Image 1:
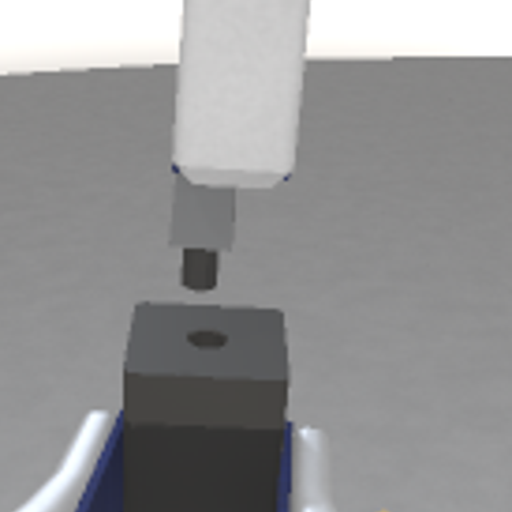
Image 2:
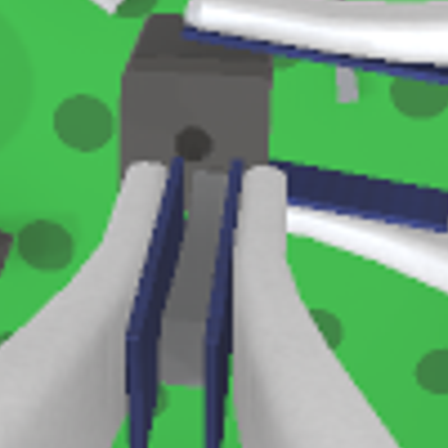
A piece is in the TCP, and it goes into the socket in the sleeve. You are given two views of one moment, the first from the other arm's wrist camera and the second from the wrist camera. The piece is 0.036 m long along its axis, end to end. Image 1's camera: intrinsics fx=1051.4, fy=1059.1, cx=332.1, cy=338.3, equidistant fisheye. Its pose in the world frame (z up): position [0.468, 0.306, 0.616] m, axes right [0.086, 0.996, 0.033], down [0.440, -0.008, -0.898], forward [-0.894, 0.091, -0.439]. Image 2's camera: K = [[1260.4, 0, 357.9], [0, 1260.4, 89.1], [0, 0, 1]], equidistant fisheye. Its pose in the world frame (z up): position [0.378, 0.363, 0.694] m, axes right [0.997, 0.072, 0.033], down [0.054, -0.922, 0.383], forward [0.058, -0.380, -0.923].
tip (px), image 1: (199, 284)
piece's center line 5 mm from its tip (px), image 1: (202, 237)
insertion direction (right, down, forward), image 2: [-0.05, -0.32, 0.95]
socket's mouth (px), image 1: (207, 338)
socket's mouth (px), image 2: (193, 145)

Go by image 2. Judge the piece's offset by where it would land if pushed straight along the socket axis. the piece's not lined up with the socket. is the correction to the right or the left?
to the left
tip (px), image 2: (216, 182)
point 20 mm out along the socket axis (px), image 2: (178, 220)
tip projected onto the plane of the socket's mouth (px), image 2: (220, 156)
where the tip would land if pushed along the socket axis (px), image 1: (195, 351)

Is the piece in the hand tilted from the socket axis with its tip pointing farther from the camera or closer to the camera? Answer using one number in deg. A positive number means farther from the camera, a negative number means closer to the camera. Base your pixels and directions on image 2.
0

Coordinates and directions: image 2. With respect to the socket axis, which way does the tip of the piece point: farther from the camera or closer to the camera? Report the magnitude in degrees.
0 deg
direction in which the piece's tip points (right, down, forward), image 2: [-0.04, -0.31, 0.95]
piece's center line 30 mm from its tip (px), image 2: (192, 319)
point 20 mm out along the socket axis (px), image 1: (218, 154)
